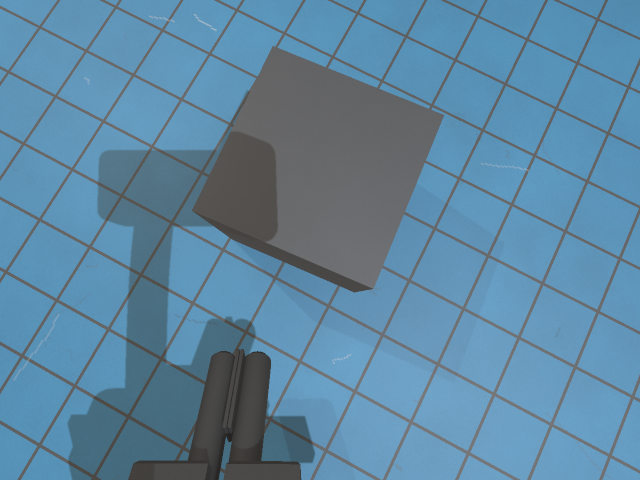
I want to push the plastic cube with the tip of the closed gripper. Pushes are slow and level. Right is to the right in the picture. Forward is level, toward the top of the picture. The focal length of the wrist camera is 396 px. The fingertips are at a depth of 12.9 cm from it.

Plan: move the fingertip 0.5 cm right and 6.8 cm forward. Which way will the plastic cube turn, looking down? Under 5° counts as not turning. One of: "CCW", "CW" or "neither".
CW
